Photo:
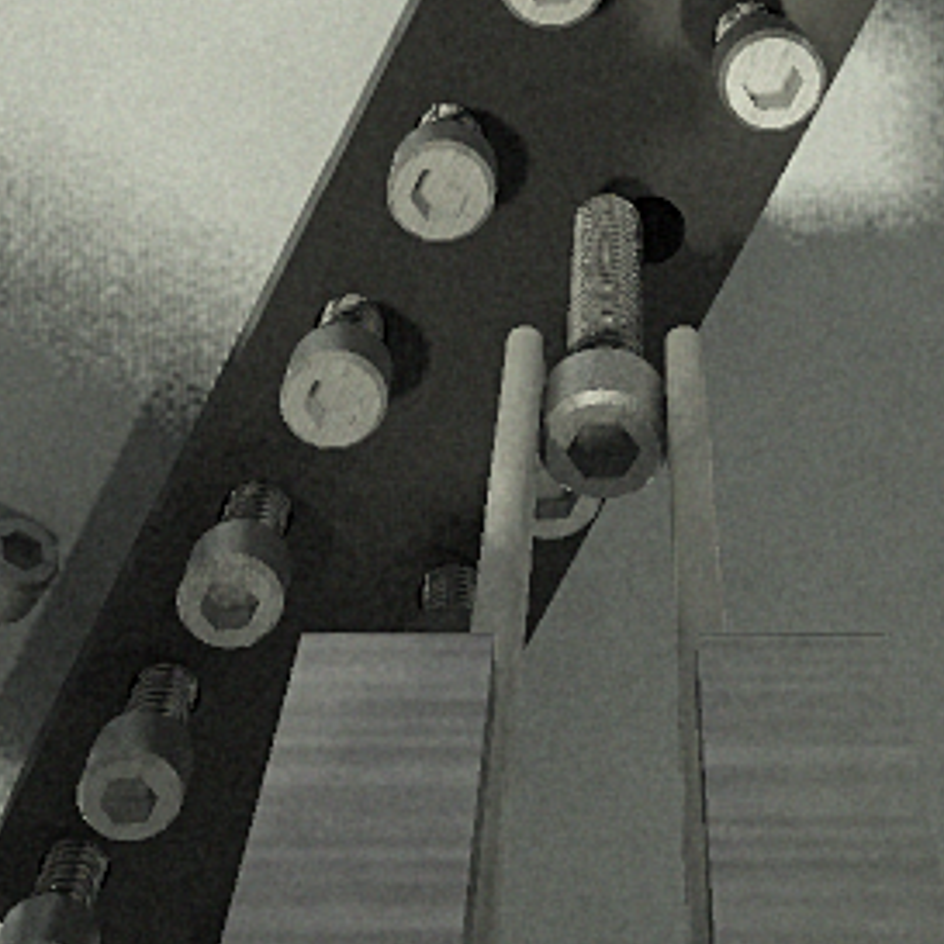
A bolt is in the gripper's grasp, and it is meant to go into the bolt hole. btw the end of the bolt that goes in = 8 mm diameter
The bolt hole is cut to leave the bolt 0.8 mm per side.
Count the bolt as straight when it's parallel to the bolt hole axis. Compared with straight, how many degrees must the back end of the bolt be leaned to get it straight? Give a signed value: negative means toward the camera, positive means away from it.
-7°

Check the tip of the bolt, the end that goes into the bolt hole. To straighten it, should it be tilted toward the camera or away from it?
Away from it

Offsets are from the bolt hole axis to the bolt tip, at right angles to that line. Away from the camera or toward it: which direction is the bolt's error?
Toward the camera.

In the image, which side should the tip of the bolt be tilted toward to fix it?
Left

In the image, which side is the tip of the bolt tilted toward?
Right

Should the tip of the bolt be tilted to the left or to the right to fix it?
The tip should be tilted to the left.

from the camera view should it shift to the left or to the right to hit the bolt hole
to the right

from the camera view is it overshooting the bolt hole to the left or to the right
to the left
